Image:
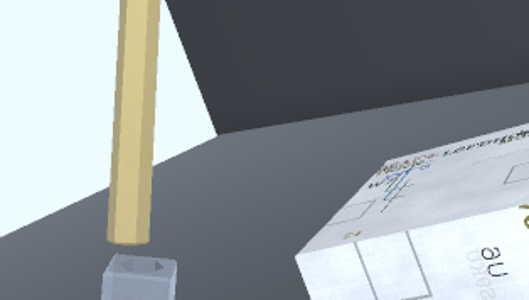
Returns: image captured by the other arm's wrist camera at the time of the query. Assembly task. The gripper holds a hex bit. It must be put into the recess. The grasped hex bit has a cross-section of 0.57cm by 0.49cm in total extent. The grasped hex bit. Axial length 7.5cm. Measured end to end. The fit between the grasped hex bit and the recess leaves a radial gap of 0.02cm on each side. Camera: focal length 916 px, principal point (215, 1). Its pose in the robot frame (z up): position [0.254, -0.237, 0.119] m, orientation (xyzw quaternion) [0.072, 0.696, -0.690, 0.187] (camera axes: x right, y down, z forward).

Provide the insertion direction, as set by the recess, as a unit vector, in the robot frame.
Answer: [0.43, 0.00, -0.90]
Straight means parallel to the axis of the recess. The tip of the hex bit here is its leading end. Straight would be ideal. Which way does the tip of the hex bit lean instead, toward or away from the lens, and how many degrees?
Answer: Toward the lens, 11°
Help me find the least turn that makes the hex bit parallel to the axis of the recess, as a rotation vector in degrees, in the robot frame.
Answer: [-9, -4, -4]
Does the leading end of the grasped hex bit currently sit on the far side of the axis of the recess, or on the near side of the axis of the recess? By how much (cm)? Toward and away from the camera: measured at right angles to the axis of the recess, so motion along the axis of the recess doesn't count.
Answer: far side, 0.09 cm
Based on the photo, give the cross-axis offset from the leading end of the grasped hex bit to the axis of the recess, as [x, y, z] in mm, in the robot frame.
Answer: [-2.0, 0.4, -1.0]
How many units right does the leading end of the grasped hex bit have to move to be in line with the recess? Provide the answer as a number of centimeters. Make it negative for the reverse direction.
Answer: 0.21
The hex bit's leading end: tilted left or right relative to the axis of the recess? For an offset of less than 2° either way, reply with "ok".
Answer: ok
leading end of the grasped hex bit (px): (127, 243)
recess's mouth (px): (141, 265)
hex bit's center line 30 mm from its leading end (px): (139, 20)
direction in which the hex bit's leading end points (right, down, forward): [-0.04, 0.99, -0.14]
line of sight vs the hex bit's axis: 83°
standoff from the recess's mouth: 0.26 cm
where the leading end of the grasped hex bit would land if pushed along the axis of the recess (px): (126, 262)
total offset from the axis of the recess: 0.22 cm
